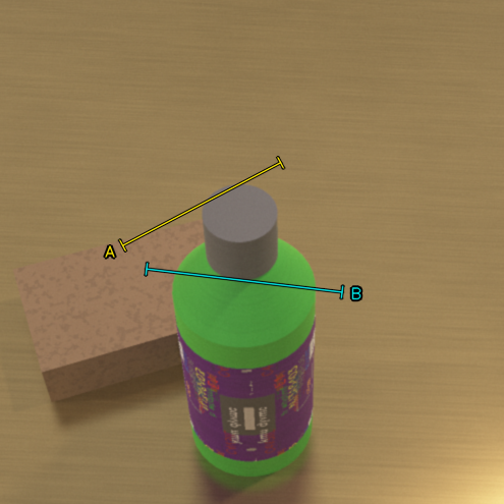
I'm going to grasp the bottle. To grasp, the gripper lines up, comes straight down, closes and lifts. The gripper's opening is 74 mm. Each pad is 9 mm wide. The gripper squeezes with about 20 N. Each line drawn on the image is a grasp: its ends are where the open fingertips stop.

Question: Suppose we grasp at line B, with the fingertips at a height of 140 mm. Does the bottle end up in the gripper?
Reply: No
